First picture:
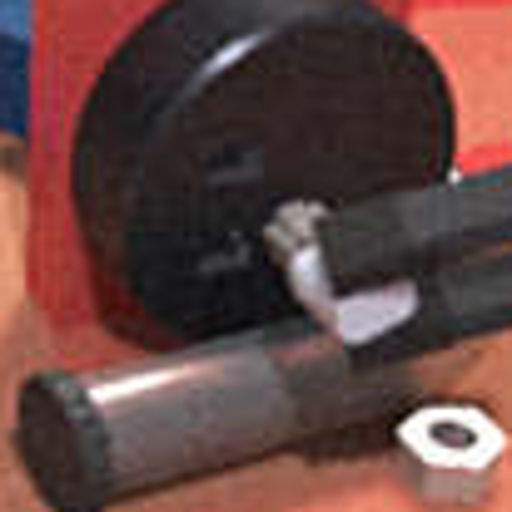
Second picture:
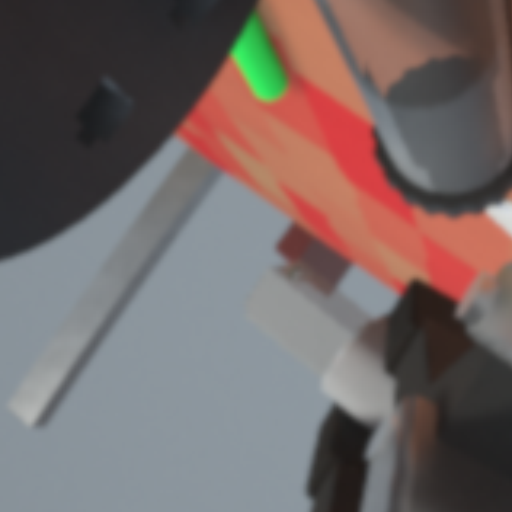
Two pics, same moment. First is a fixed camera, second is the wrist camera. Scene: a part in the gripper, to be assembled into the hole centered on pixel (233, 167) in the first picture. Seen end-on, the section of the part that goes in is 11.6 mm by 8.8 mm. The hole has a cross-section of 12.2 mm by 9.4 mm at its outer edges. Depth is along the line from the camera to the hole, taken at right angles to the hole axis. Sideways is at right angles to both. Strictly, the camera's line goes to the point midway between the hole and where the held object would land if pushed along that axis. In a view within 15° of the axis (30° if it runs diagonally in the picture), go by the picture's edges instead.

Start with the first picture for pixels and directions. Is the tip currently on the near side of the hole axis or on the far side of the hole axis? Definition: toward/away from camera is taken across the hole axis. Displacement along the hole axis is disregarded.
near side
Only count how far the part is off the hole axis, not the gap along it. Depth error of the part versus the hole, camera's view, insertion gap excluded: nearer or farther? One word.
nearer
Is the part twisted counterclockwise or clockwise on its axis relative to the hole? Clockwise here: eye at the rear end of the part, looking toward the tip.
counterclockwise
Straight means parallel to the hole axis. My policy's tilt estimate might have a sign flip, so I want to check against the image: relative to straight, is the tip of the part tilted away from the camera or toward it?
The tip is tilted away from the camera.
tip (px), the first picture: [292, 228]
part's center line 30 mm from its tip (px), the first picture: [367, 299]
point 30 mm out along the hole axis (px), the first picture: [304, 237]
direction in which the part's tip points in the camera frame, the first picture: [-0.47, -0.53, 0.71]
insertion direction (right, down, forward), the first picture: [-0.50, -0.56, 0.66]
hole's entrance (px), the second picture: [105, 111]
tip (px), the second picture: [271, 281]
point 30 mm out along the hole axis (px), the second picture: [263, 224]
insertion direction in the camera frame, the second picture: [-0.82, -0.56, 0.13]
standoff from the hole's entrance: 33.9 mm
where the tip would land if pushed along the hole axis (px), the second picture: [97, 154]
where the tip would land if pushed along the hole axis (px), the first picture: [210, 148]
